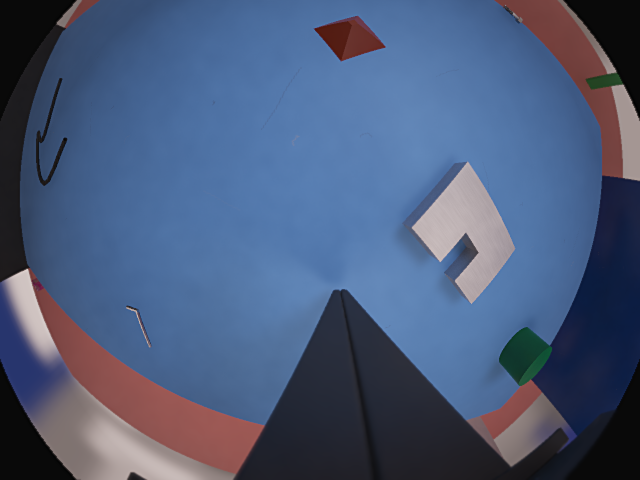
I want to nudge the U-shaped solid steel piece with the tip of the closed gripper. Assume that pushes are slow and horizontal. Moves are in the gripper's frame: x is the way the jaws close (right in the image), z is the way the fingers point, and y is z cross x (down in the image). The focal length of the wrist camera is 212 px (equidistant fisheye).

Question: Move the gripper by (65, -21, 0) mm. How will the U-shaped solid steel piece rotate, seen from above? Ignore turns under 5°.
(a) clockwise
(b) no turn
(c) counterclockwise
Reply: b
